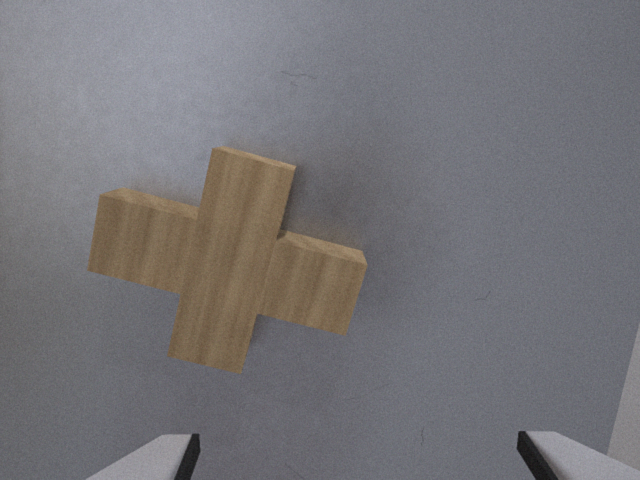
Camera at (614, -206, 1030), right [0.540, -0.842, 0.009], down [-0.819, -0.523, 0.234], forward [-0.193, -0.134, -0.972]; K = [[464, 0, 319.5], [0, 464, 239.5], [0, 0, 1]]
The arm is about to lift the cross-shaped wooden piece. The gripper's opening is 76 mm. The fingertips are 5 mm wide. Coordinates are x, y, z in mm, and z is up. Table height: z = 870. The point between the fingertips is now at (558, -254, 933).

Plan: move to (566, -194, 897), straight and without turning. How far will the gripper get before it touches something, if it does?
All the way
